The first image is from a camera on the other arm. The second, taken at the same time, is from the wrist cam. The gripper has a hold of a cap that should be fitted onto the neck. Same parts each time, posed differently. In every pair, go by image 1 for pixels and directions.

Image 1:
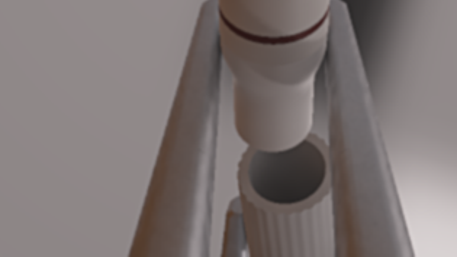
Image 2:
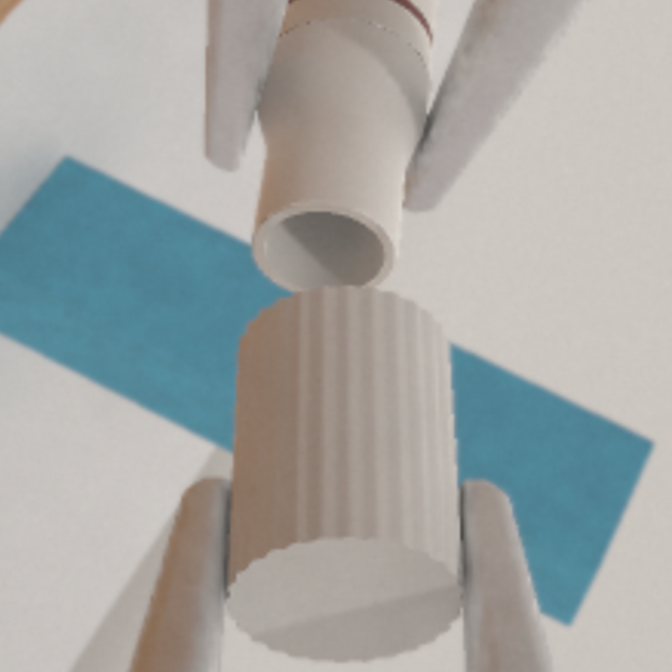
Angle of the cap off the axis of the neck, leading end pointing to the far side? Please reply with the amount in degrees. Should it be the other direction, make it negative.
1
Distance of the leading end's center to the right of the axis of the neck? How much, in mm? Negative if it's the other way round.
2.7
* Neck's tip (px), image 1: (273, 119)
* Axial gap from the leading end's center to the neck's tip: 12.5 mm

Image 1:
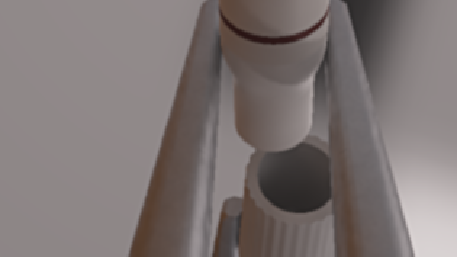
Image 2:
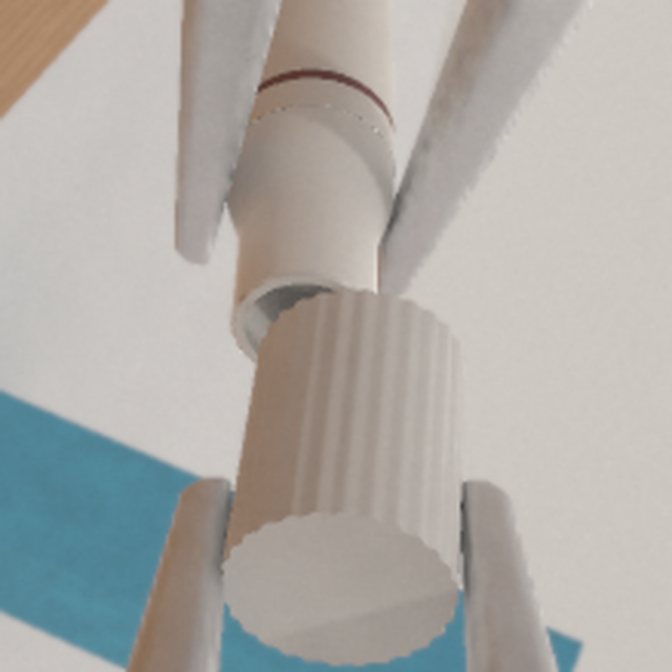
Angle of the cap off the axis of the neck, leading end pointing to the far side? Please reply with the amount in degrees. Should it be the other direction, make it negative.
-1
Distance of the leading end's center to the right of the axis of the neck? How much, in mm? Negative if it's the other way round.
4.6
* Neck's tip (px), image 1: (273, 119)
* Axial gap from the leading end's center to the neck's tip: 9.1 mm

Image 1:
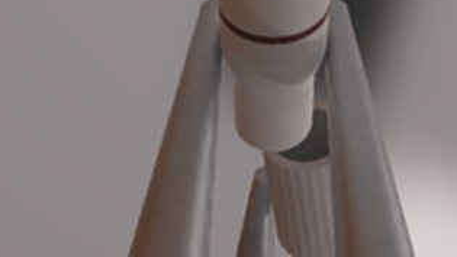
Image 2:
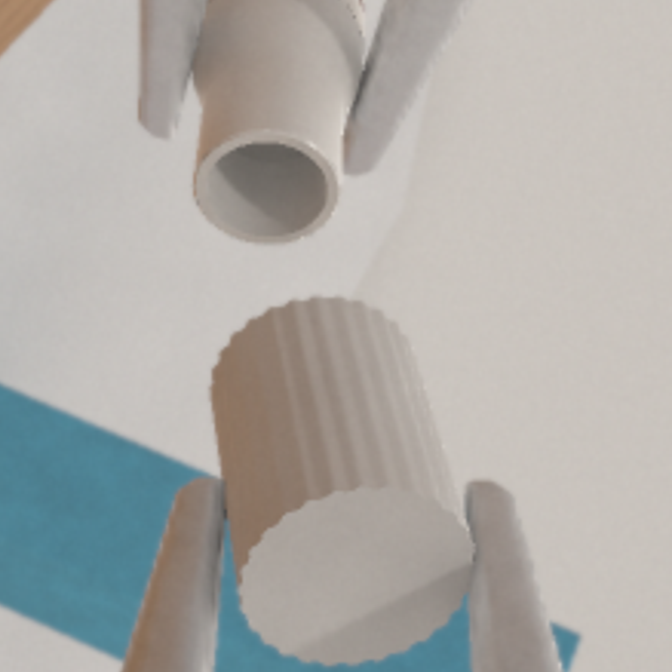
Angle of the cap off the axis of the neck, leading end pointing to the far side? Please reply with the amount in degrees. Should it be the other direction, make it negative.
9
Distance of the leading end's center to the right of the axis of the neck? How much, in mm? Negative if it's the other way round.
6.7
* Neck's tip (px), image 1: (273, 119)
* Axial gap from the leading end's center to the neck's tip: 15.2 mm

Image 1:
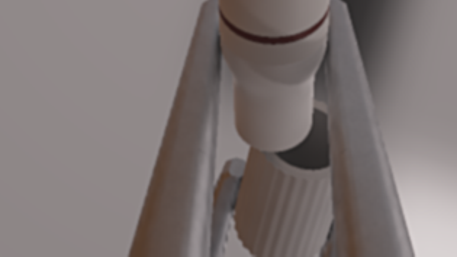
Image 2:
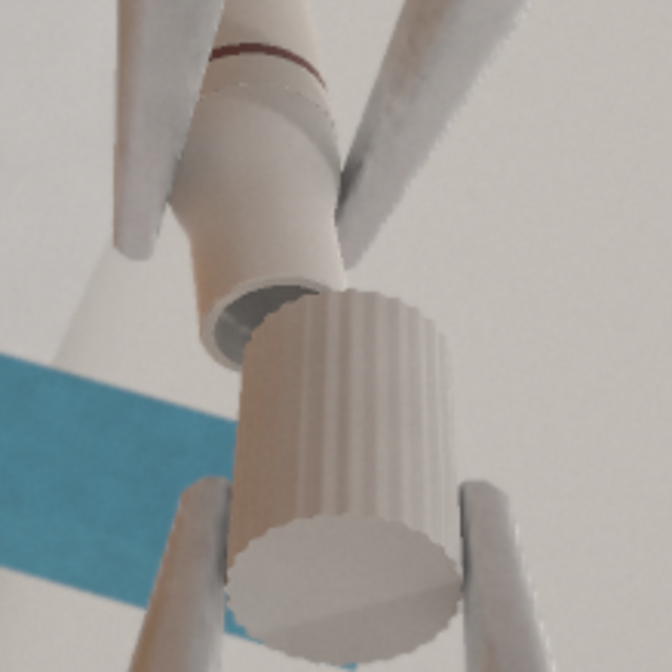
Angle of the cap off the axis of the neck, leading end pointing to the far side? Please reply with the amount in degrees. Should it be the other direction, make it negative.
3
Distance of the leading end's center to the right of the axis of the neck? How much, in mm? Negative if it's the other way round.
6.0
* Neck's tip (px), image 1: (273, 119)
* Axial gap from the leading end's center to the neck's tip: 4.4 mm
